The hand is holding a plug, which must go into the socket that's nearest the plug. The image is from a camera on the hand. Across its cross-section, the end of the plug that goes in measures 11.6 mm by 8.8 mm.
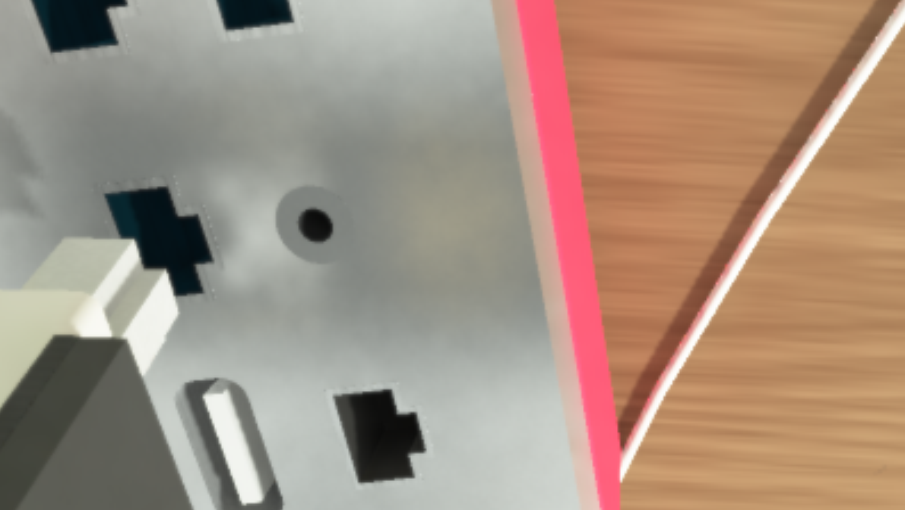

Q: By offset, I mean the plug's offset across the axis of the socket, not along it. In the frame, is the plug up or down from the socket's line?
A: It's down from the line in the frame.
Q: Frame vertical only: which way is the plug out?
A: Toward the bottom
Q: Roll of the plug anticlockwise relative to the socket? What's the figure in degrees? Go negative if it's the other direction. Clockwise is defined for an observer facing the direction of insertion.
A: -9
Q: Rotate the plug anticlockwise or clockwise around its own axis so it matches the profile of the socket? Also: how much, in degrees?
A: 9° anticlockwise
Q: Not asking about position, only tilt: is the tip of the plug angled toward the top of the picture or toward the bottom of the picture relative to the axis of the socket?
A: up
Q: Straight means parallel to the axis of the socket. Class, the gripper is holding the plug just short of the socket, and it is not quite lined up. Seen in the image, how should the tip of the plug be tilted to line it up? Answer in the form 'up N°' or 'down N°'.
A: down 11°
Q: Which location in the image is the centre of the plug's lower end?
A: [117, 289]
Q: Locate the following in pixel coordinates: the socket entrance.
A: [155, 244]
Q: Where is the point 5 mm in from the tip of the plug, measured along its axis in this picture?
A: [99, 314]
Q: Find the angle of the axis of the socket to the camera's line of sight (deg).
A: 29
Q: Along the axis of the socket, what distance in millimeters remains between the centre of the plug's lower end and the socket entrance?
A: 9.7 mm
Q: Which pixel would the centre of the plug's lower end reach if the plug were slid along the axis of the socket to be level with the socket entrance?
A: [156, 260]
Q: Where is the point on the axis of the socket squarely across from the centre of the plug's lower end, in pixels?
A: [116, 272]
